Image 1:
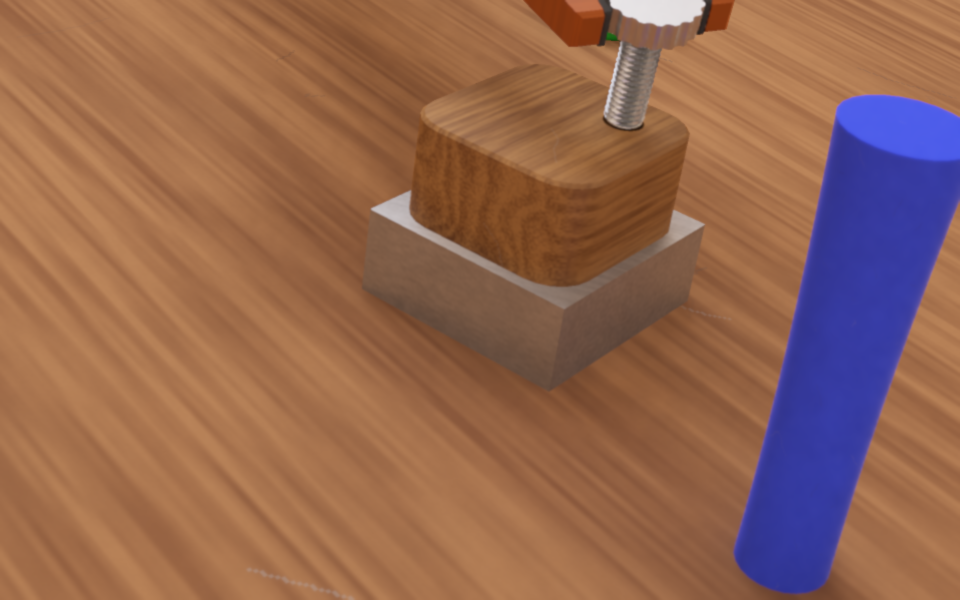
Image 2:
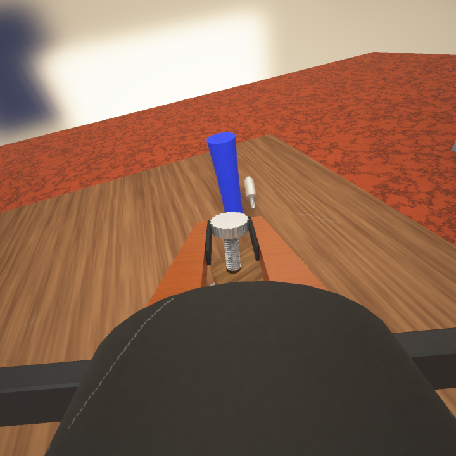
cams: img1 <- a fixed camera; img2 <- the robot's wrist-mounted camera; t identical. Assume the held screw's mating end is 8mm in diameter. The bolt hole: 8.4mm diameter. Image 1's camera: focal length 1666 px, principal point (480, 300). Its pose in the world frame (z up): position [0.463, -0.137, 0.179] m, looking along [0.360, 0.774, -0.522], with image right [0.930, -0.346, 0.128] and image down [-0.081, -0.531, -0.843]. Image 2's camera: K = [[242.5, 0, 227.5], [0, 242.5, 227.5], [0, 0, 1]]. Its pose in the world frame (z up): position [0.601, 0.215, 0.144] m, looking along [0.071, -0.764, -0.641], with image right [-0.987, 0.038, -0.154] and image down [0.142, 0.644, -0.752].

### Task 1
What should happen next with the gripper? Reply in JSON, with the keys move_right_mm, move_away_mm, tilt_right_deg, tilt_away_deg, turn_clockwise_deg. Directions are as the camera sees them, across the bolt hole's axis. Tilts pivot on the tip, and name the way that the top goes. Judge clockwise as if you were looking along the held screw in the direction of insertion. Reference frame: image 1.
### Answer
{"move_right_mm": 0.1, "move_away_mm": 0.1, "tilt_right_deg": -2, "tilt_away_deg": 13, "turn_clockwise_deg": 0}

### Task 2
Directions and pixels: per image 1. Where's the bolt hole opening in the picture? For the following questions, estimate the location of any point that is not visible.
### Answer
(623, 121)

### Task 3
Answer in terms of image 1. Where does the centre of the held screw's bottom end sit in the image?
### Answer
(623, 117)

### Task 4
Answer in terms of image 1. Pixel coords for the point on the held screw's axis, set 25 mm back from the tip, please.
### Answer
(649, 13)

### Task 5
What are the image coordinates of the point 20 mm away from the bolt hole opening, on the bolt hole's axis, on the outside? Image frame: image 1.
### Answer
(641, 27)

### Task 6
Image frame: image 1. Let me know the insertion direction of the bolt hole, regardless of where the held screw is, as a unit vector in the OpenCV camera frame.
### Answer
[-0.13, 0.84, 0.52]

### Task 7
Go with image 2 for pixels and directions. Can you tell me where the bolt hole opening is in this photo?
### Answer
(233, 267)

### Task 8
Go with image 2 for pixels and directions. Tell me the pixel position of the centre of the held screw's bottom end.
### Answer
(233, 266)

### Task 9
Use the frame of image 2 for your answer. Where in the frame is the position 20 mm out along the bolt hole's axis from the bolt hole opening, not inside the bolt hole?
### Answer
(228, 242)

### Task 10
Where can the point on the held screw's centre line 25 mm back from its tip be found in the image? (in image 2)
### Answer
(230, 227)

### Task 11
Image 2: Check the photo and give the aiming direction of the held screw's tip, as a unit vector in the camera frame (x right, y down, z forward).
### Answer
[0.09, 0.88, 0.47]

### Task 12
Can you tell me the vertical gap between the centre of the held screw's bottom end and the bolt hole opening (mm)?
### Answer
0.9 mm

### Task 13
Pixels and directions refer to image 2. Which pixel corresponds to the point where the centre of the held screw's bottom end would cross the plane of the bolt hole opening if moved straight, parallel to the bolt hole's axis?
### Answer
(233, 267)

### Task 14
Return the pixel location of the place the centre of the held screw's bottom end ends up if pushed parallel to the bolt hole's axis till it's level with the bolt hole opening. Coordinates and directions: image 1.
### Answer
(623, 121)
